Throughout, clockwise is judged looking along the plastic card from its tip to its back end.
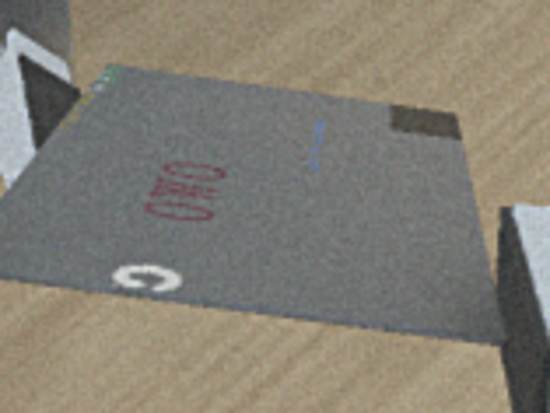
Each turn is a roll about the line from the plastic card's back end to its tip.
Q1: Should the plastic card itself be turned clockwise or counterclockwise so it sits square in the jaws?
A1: Clockwise
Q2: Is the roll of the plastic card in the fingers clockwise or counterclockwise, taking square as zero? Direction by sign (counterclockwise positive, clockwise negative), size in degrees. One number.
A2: 7
